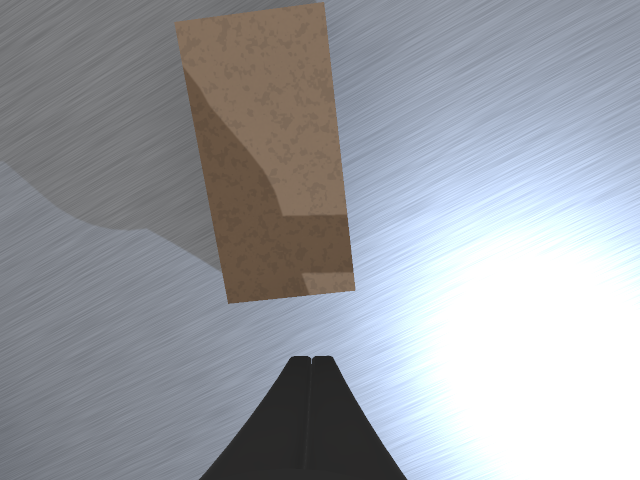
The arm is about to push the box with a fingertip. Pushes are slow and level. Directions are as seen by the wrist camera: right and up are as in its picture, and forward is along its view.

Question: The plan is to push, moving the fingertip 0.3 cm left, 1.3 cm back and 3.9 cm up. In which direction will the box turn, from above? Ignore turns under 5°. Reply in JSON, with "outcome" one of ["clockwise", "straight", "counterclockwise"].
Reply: {"outcome": "straight"}
